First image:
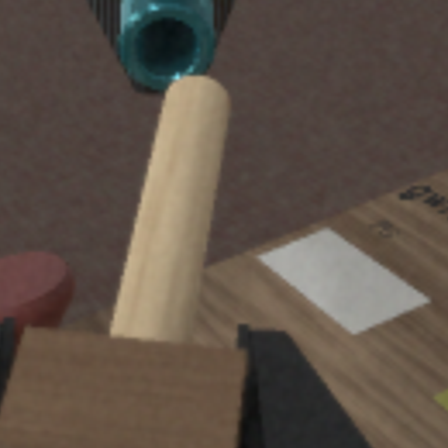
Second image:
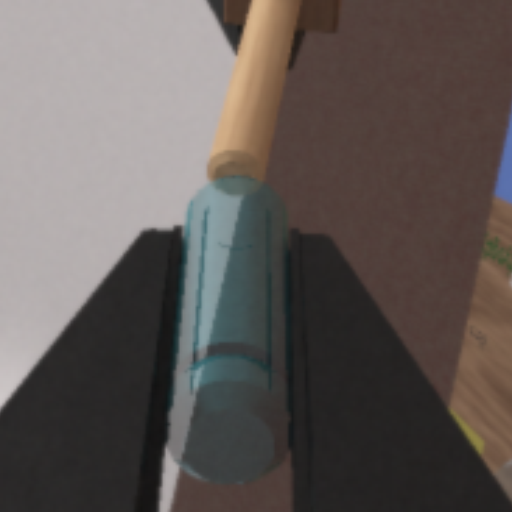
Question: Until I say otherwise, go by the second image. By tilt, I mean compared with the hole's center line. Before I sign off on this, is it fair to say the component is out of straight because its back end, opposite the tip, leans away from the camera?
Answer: No

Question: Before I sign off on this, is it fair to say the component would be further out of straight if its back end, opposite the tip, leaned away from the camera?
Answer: No

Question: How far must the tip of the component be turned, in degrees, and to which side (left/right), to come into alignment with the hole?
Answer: 7 degrees, right

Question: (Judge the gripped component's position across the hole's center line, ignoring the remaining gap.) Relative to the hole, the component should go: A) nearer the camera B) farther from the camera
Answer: A

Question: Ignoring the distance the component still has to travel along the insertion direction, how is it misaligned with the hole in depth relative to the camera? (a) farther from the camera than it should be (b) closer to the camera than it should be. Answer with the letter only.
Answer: a

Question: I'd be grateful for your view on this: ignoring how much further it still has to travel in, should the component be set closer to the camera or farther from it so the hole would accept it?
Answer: closer
